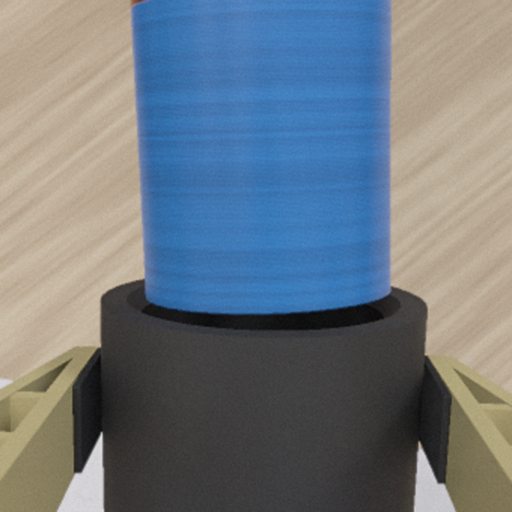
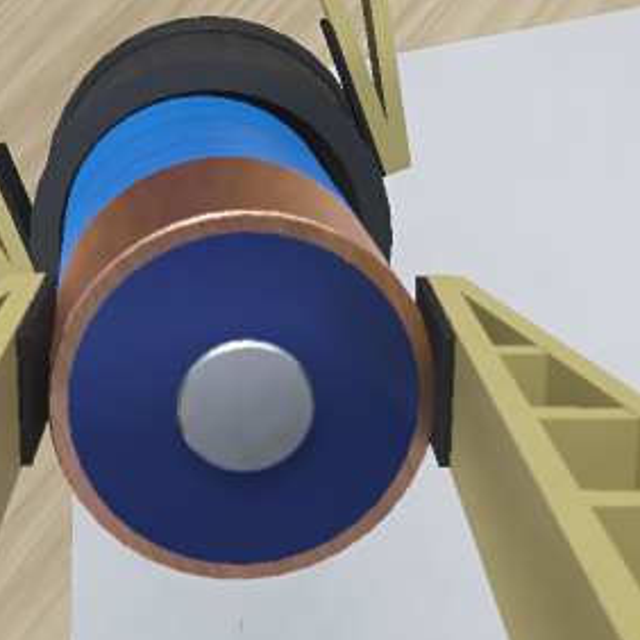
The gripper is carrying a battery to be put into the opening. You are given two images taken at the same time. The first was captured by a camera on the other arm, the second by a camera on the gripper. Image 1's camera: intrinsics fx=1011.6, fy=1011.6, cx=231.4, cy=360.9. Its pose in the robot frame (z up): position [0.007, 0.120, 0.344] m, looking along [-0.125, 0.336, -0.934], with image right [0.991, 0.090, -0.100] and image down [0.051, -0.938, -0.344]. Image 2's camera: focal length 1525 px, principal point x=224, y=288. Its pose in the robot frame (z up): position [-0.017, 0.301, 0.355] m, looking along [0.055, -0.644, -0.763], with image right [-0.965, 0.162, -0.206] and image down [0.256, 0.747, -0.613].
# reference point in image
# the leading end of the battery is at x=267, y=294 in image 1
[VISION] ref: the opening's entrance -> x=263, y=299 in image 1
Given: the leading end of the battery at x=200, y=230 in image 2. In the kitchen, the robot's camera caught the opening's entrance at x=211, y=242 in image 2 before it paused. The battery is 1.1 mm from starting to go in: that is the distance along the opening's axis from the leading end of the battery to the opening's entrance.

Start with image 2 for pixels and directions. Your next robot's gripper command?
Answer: Tilt the battery's tail end 4° to the left, pivoting on its tip. Move the battery 1.3 mm to the right and 1.7 mm toward the bottom of the picture. Then push it straight in.
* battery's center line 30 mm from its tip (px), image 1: x=261, y=64
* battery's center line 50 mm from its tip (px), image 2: x=234, y=361
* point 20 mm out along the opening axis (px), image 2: x=212, y=283
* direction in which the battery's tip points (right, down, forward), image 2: [-0.08, -0.27, 0.96]
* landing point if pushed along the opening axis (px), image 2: x=200, y=228
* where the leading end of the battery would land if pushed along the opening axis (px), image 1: x=267, y=302
